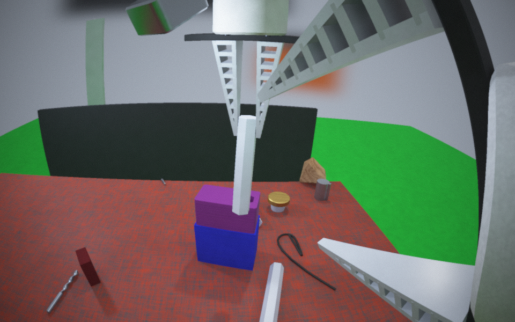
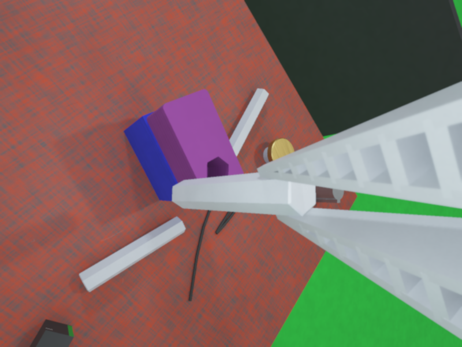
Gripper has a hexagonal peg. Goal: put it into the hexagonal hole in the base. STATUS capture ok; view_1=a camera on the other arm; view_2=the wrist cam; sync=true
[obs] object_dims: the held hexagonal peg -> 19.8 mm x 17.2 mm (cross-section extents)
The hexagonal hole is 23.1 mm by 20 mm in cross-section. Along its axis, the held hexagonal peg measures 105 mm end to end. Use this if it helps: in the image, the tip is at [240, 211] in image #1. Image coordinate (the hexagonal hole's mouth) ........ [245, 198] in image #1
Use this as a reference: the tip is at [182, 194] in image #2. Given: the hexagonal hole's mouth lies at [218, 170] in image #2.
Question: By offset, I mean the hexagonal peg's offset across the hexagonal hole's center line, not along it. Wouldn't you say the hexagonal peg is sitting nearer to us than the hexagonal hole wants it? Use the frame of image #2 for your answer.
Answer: Yes

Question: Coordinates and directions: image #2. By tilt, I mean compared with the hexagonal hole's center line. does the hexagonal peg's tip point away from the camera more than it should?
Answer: no
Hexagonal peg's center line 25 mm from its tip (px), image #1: [242, 191]
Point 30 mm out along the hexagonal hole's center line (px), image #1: [247, 177]
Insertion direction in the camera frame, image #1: [-0.07, 0.92, 0.39]
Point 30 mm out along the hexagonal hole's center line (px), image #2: [239, 167]
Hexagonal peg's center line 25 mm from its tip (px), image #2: [201, 193]
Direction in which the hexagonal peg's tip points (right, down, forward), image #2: [-0.61, 0.07, 0.79]
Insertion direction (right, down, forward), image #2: [-0.55, 0.06, 0.83]
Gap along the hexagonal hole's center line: 5.9 mm
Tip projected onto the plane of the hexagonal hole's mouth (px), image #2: [179, 194]
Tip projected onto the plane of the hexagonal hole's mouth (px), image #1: [240, 215]

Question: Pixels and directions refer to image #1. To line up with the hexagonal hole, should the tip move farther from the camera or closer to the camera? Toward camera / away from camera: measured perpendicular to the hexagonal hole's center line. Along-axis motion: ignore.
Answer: Farther

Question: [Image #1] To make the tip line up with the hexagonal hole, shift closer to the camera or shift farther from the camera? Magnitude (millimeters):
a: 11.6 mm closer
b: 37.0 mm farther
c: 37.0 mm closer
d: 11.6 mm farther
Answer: b
